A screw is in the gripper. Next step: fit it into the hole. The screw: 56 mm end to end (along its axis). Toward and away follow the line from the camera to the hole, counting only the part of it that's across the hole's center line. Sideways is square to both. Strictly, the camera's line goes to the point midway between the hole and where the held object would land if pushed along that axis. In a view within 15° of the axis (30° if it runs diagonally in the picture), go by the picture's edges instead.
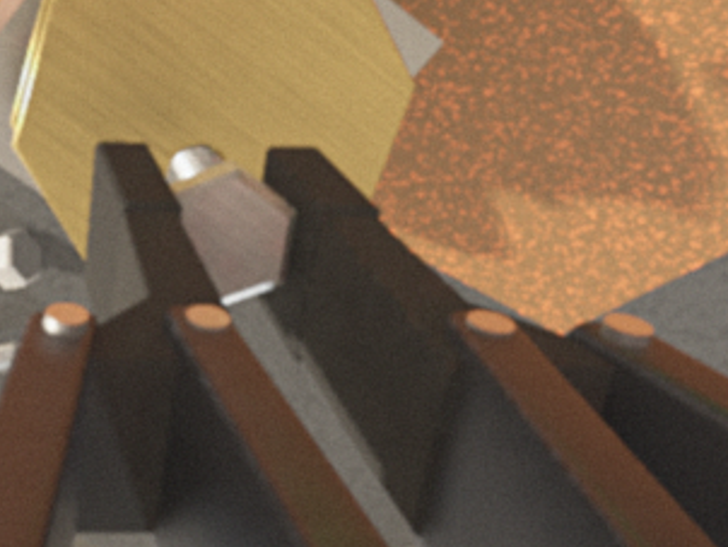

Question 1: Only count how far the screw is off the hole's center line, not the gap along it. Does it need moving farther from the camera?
Yes.
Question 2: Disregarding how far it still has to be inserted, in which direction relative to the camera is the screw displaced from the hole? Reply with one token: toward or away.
toward
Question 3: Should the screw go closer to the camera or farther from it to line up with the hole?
Farther
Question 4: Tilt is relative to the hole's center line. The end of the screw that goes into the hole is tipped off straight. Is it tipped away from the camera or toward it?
away
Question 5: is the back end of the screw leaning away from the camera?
no
